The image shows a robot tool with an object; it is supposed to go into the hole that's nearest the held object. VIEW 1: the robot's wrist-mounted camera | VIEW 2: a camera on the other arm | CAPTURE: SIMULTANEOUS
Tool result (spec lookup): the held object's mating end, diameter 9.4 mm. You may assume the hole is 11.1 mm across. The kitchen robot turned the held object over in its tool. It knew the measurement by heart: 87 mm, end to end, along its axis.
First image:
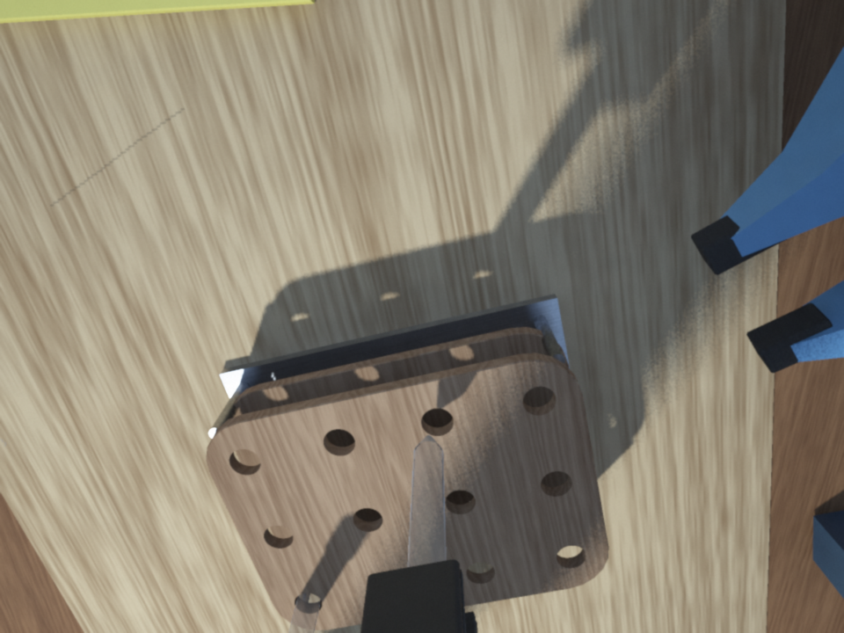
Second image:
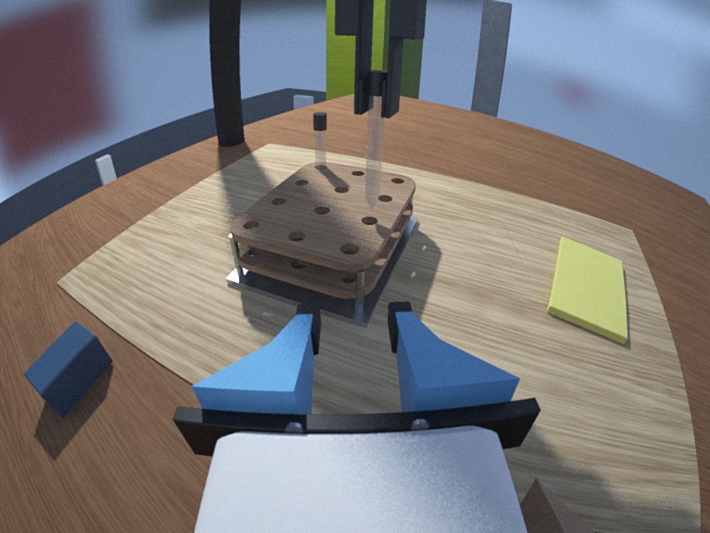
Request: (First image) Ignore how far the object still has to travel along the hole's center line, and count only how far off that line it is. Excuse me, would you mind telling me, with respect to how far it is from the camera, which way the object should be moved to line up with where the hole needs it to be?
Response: Nearer the camera
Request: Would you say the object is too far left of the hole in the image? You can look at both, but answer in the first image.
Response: Yes
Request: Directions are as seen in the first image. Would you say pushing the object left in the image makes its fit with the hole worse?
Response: Yes
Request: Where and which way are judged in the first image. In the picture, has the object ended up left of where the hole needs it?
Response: Yes
